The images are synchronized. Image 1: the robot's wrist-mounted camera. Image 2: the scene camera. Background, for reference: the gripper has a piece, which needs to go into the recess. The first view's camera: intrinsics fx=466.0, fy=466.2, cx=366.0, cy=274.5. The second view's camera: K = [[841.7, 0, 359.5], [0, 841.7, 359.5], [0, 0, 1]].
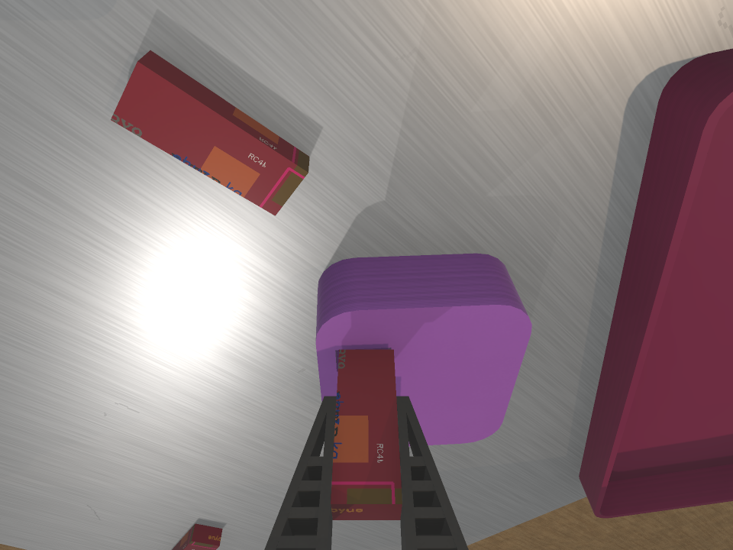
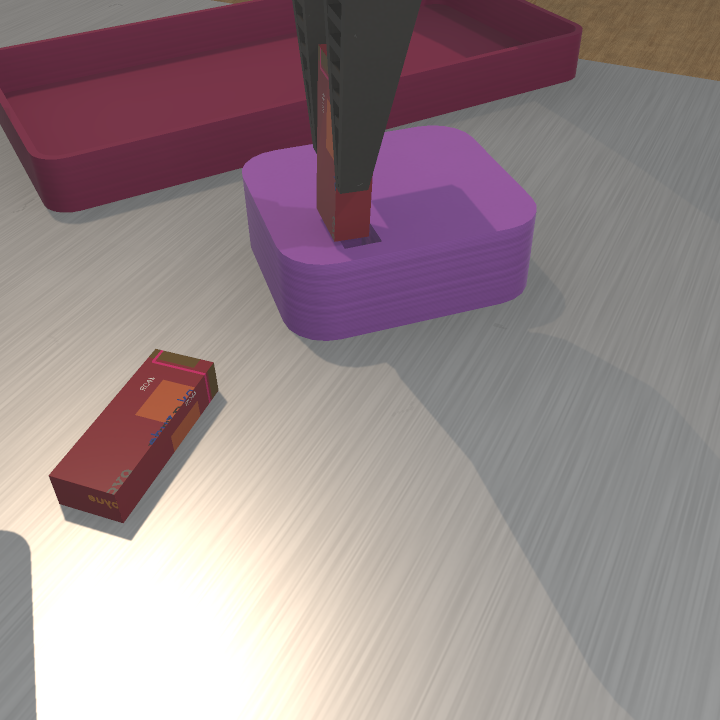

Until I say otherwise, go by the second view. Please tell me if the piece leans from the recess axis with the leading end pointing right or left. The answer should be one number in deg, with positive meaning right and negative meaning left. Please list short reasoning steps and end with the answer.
Leading end at [342, 222]
10 mm back along its center line: [343, 186]
If it were straight, that would be at [340, 185]
The difference has a component of 2.5 px right
At about 4.23 px/mm, that's 2.5 / 4.23 = 0.6 mm
Its tail end leans asin(0.6 / 10) = 3° that way, so its leading end points left
Answer: -3
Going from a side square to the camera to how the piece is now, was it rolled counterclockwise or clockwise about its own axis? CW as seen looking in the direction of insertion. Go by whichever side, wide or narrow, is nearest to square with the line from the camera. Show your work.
Across its leading end, its midline runs from [325, 224] to [358, 219]
Square to the camera, that would run from [324, 221] to [359, 222]
So it's rolled about 19° counterclockwise
Answer: counterclockwise
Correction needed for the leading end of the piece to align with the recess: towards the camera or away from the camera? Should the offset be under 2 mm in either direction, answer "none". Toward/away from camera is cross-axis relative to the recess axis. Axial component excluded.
none
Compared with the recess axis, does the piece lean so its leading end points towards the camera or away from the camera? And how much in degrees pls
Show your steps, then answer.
If it were straight, the piece would be seen about 59° from end-on
It's seen about 56° from end-on
Its tail end leans 59 - 56 = 3° towards the camera, so its leading end points away from the camera
Answer: away, 3 degrees
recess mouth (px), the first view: [363, 359]
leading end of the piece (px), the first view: [366, 359]
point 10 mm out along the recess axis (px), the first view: [365, 388]
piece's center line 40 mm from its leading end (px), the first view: [366, 506]
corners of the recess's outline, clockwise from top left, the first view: [335, 350], [391, 347], [390, 369], [336, 371]
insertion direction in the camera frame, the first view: [-0.06, -0.63, 0.77]
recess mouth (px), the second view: [353, 228]
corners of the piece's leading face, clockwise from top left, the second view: [316, 208], [349, 203], [368, 236], [334, 241]
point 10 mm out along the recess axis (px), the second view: [352, 192]
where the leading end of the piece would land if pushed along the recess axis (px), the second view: [342, 228]
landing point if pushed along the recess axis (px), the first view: [366, 353]
